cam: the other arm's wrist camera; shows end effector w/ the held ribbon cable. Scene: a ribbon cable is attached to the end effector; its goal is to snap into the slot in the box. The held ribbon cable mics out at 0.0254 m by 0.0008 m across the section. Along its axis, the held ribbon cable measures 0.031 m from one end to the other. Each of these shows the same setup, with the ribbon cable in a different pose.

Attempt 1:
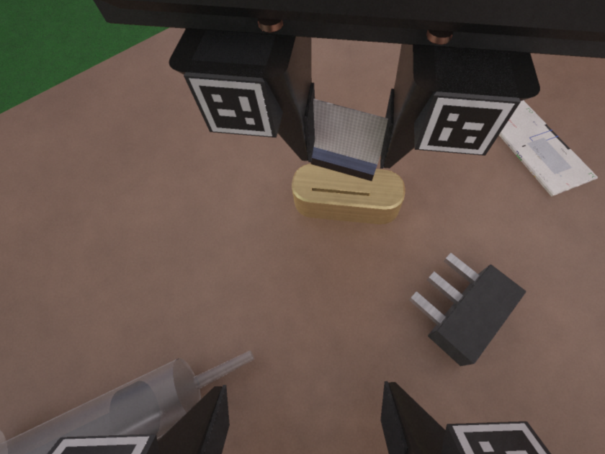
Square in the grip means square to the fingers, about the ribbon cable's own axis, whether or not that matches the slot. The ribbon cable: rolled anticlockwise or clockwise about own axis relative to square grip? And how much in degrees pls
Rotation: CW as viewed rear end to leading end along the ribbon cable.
clockwise, 9.9°
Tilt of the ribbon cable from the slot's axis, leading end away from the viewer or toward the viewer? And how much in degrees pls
toward, 2.5°
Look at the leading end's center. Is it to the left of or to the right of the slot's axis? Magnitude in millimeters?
left, 0.1 mm
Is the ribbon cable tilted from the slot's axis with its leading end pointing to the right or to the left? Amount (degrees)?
left, 4.5°
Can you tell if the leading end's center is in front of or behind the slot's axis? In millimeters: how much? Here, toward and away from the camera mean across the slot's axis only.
in front, 2.4 mm
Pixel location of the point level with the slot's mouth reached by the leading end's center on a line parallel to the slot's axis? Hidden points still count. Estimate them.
[340, 195]

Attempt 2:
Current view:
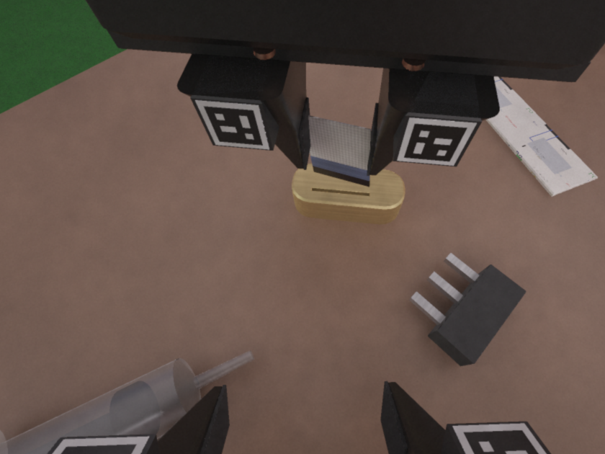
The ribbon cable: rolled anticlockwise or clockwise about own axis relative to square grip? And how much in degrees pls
clockwise, 16.7°
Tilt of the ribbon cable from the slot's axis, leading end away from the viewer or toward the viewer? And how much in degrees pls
toward, 2.6°
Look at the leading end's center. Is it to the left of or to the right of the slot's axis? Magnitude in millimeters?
0.0 mm
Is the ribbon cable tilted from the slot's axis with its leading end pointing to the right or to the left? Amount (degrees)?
right, 5.6°
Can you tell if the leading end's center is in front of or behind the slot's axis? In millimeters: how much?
behind, 0.1 mm
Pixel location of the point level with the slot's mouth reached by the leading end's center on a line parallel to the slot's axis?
[340, 191]

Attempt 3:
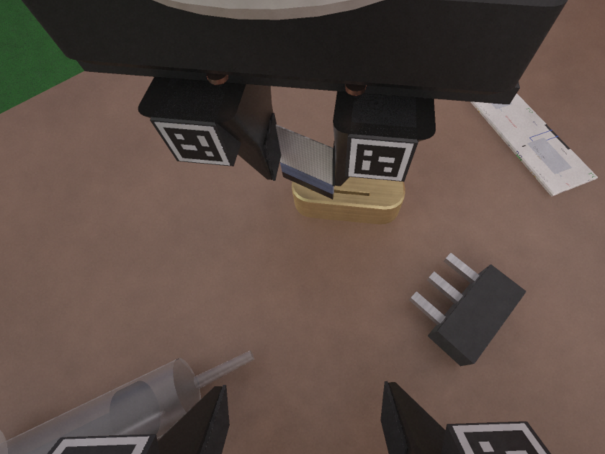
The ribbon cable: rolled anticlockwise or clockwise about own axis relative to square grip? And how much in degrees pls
clockwise, 22.3°
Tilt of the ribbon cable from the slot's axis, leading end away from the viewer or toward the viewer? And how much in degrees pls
toward, 2.2°
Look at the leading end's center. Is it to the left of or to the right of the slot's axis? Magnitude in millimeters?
left, 14.5 mm
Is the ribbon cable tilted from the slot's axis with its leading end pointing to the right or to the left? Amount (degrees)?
left, 0.2°
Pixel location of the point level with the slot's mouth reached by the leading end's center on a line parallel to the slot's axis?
[308, 191]

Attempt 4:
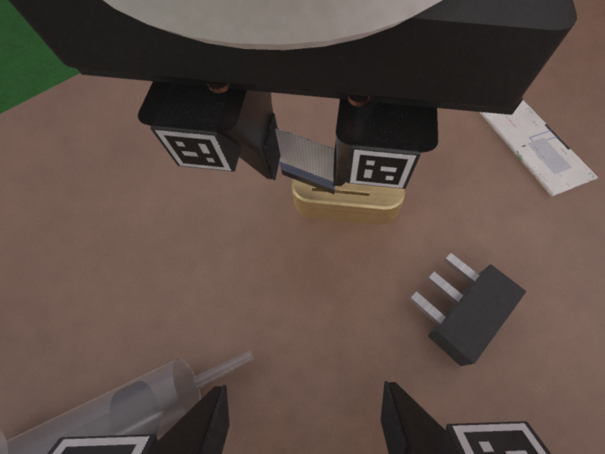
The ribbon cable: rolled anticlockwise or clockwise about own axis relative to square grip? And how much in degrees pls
clockwise, 17.2°
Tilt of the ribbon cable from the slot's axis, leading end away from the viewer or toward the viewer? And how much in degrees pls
away, 3.4°
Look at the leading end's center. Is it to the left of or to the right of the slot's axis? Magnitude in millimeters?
left, 14.3 mm
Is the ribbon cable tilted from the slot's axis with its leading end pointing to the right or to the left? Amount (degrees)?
left, 0.5°
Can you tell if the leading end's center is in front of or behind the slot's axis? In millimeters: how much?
behind, 2.1 mm
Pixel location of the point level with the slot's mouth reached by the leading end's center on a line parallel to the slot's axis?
[308, 188]

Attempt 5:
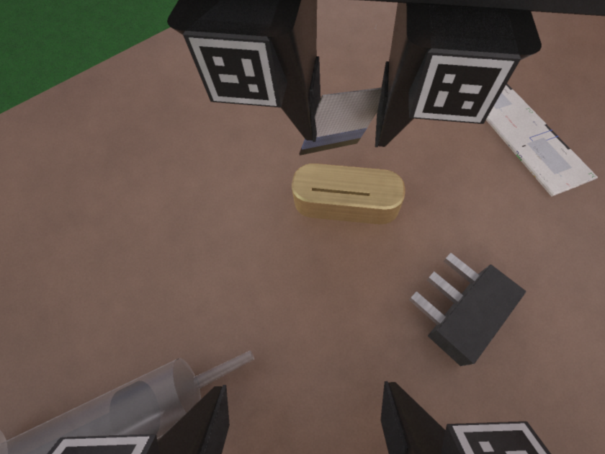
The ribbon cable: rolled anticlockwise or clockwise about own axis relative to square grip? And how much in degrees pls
anticlockwise, 30.7°
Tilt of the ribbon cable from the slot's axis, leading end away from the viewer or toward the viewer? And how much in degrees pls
away, 5.6°
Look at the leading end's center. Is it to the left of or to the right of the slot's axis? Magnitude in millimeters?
left, 5.1 mm
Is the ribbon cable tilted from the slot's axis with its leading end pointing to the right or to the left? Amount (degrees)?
left, 17.7°
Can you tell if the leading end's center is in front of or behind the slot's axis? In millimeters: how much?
behind, 3.3 mm
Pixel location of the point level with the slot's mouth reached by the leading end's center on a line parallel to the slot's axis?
[329, 185]

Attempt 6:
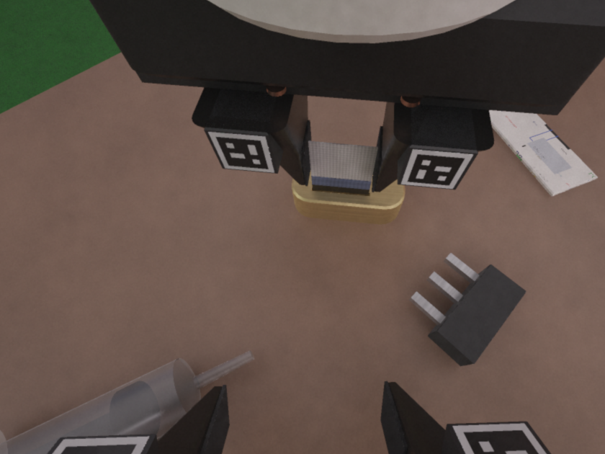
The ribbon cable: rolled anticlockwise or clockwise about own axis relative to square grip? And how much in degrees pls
0.0°
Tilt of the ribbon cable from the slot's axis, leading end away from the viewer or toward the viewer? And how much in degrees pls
0.0°
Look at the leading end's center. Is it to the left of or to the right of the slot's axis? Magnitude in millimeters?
0.0 mm
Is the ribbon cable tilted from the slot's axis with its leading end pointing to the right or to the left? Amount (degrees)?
0.0°
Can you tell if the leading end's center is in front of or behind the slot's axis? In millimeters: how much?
0.0 mm
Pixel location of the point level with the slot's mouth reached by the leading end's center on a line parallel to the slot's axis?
[340, 191]

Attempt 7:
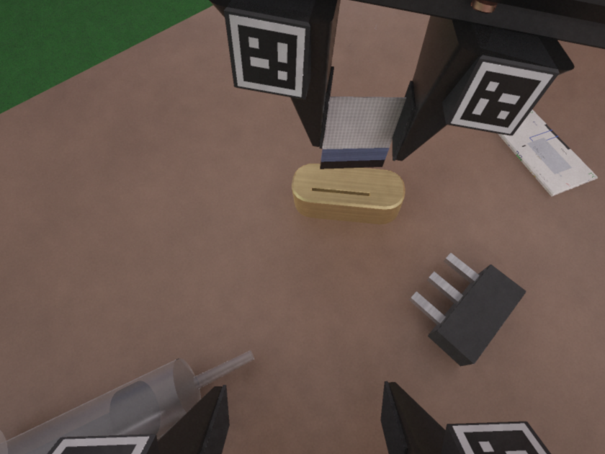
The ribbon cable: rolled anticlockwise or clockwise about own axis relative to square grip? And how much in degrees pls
anticlockwise, 15.8°
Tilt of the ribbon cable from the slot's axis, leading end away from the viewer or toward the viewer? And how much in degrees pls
toward, 7.8°
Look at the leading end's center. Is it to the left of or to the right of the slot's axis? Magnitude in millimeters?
right, 3.9 mm
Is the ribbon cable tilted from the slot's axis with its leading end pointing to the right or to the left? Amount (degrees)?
left, 6.5°
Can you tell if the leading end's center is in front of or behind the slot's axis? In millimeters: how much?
in front, 1.5 mm
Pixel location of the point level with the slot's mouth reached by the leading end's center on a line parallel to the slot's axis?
[349, 194]

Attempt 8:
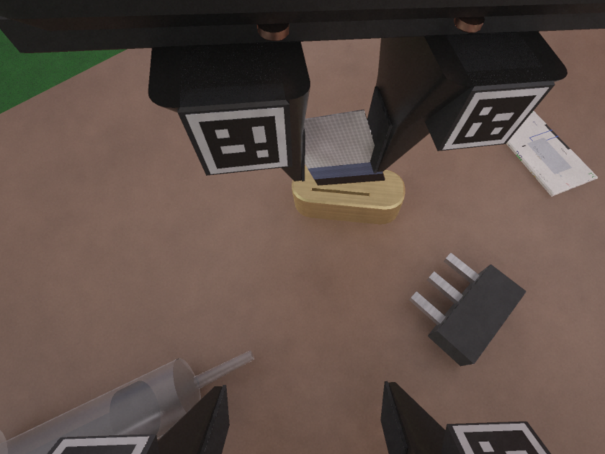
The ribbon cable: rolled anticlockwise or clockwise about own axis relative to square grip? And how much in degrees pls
clockwise, 21.9°
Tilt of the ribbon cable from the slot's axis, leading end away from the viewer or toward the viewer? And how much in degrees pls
toward, 2.4°
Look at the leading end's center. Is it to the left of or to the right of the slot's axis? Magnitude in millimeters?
right, 3.6 mm
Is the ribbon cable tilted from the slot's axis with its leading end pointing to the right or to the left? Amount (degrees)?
right, 19.3°
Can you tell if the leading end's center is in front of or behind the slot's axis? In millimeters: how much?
in front, 12.6 mm
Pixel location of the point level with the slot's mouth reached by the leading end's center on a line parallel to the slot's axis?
[346, 216]
